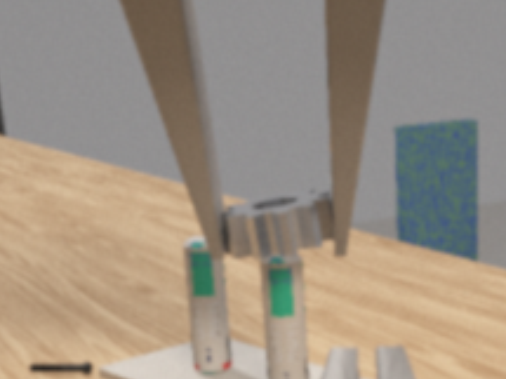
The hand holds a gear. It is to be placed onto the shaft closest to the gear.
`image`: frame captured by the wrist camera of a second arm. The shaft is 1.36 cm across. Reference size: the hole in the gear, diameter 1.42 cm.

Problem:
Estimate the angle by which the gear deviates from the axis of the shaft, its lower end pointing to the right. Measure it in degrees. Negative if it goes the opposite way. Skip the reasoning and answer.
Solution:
7

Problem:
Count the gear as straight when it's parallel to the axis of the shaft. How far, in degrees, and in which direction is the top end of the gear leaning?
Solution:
7° to the left

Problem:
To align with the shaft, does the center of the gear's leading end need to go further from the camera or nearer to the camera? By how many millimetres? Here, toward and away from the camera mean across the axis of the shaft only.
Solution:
Hard to tell from this view: probably between 3.0 mm nearer and 13.0 mm further. I'd look again from closer, or from another side.

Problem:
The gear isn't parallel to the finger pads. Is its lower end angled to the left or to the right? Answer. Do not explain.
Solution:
right

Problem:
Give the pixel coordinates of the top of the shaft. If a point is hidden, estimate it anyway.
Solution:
[280, 254]

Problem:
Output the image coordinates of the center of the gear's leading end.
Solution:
[282, 244]

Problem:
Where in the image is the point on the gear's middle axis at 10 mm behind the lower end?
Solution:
[276, 212]

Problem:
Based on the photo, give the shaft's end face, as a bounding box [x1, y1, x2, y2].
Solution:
[264, 250, 296, 257]

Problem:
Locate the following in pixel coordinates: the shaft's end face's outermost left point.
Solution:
[264, 254]

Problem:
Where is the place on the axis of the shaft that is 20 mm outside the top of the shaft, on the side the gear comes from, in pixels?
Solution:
[277, 190]

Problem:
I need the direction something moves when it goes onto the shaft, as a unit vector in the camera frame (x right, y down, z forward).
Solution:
[0.04, 0.94, 0.33]

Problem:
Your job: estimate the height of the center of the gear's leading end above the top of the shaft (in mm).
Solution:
4.5 mm

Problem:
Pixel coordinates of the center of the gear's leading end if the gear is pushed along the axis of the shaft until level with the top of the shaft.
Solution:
[283, 258]

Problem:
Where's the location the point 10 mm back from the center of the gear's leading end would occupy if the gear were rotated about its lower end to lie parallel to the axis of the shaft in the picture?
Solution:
[280, 211]

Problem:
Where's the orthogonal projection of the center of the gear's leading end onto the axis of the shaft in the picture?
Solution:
[280, 239]

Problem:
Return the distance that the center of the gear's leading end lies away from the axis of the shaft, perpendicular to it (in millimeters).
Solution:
7.0 mm
